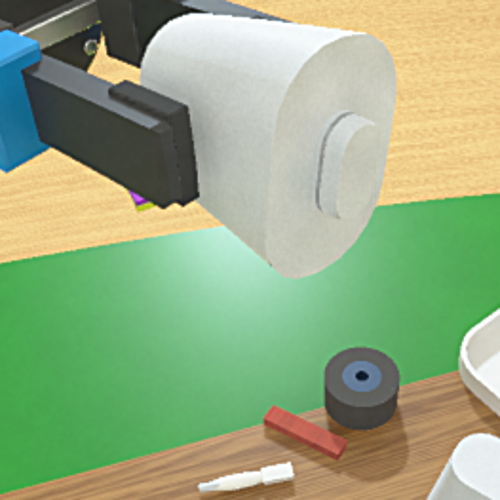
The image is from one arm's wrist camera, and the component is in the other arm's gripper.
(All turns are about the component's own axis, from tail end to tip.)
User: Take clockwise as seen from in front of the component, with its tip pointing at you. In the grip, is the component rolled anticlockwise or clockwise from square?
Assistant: clockwise
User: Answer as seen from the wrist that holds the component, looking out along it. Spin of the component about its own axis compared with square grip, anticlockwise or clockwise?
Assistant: anticlockwise
